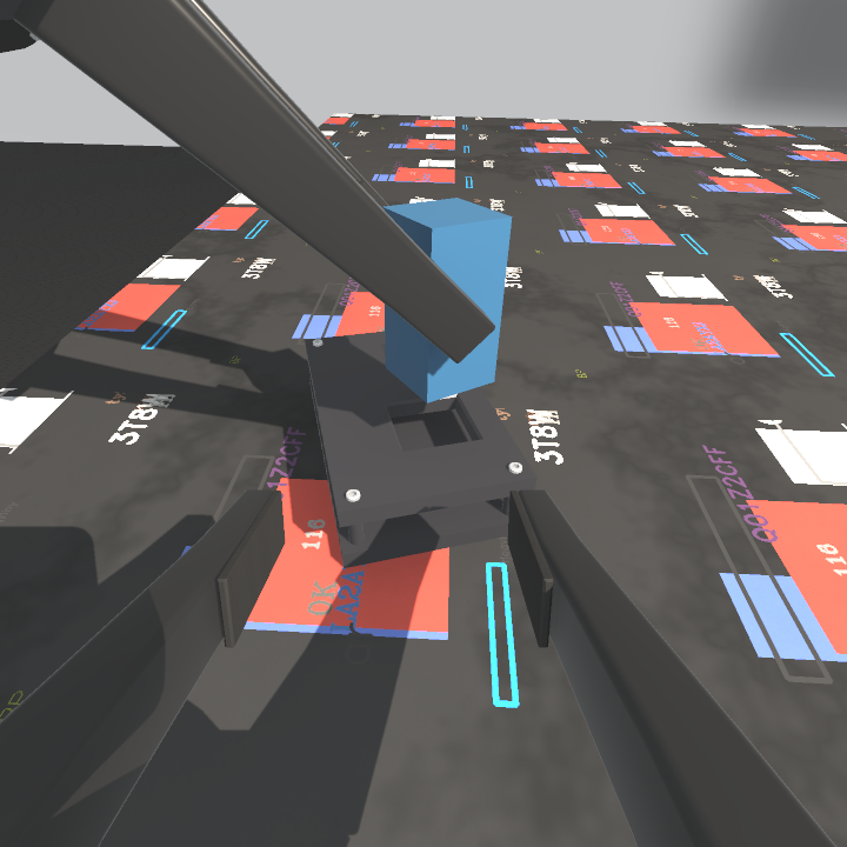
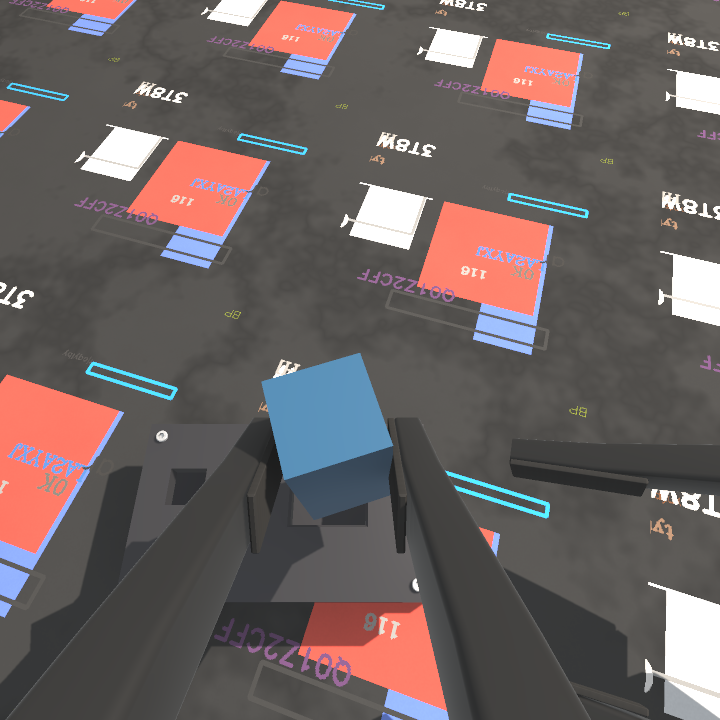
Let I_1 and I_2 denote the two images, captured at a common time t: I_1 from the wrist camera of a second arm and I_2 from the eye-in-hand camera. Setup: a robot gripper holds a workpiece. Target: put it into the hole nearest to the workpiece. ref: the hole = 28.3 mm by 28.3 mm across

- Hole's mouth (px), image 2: (328, 486)
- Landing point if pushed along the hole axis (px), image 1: (436, 429)
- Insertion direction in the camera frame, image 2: [0.00, 0.46, 0.89]
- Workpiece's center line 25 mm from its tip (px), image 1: (442, 305)

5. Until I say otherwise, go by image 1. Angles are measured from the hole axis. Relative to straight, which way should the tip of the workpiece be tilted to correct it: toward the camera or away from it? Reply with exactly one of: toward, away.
away
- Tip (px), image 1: (439, 374)
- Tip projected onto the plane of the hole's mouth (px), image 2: (343, 485)
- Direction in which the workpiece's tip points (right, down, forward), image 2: [0.04, 0.47, 0.88]

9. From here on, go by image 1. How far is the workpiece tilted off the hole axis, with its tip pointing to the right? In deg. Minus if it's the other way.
0

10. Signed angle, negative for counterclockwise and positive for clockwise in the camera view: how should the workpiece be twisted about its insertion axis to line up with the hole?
17°

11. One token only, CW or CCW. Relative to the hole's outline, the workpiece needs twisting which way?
CW

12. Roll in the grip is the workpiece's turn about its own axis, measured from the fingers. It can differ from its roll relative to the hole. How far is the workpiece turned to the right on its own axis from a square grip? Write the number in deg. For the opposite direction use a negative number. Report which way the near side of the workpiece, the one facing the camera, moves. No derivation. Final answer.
17
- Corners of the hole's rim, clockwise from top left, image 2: (294, 450), (364, 450), (365, 524), (289, 524)

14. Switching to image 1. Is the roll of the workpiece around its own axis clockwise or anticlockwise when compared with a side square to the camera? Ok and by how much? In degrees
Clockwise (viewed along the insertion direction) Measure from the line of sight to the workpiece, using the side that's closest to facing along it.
Anticlockwise, 35 deg
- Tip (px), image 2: (341, 469)

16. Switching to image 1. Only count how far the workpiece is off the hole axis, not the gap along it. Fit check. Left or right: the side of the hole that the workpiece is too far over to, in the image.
Right
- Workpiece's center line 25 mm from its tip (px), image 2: (334, 447)
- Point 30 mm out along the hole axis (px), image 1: (433, 349)
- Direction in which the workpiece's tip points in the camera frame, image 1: [-0.02, 0.83, 0.56]
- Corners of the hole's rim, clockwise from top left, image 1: (386, 404), (456, 395), (480, 437), (403, 449)
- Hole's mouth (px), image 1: (431, 420)

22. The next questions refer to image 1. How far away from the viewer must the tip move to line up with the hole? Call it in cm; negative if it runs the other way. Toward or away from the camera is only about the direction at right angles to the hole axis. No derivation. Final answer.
0.54

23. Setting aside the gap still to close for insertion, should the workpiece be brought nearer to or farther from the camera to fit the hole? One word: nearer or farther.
farther

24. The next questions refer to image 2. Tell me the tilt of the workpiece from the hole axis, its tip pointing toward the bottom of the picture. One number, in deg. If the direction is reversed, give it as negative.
1

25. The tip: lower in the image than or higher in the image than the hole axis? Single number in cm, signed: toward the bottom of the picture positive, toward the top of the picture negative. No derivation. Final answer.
-0.04
